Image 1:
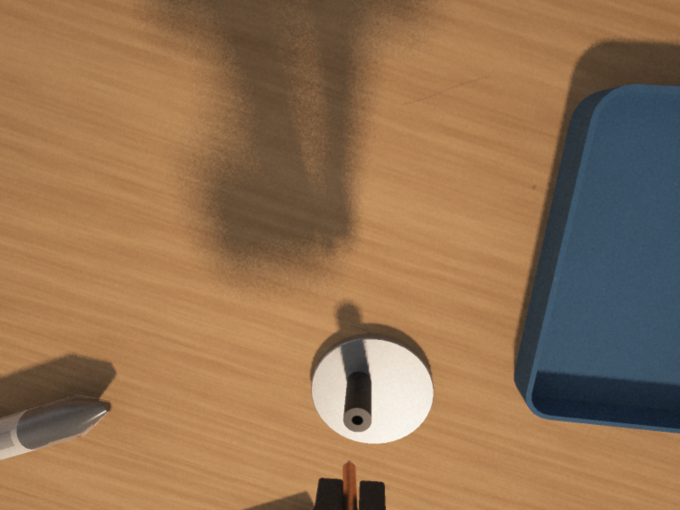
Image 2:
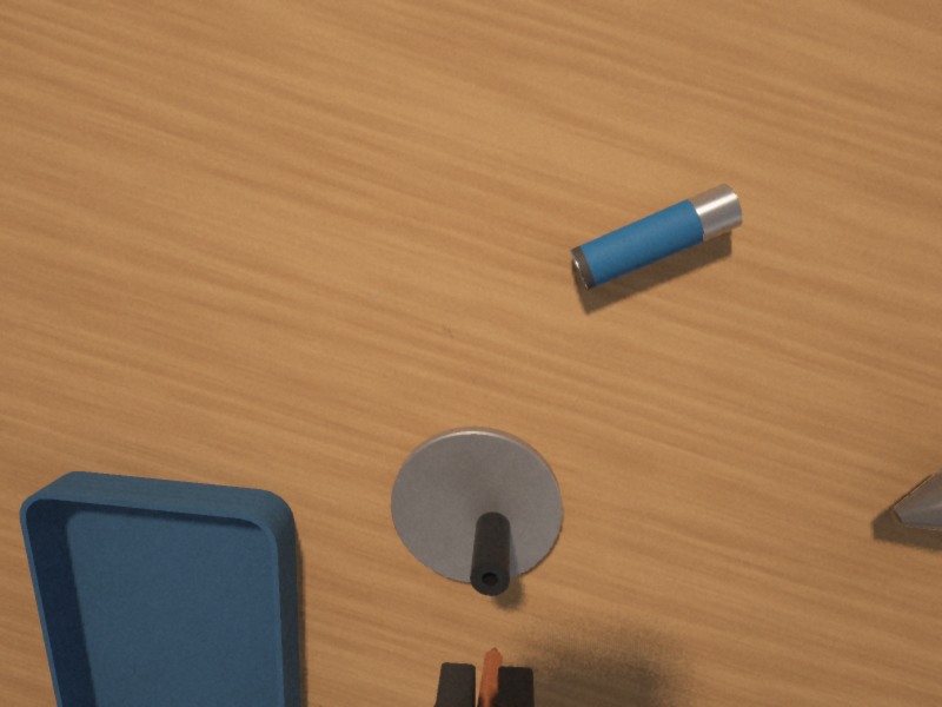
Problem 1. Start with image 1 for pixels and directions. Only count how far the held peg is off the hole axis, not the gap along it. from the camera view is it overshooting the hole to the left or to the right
to the left
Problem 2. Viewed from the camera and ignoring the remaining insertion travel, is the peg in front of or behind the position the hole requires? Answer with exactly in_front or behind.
in_front
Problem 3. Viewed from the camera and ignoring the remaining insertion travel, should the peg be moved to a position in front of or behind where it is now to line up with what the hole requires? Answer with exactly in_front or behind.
behind
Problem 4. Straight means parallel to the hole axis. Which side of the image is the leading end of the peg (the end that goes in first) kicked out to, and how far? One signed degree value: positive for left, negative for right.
4°
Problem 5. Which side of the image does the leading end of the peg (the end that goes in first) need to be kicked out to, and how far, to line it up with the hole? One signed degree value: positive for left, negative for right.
-4°
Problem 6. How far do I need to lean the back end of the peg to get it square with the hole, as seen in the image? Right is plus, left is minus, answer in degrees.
-4°
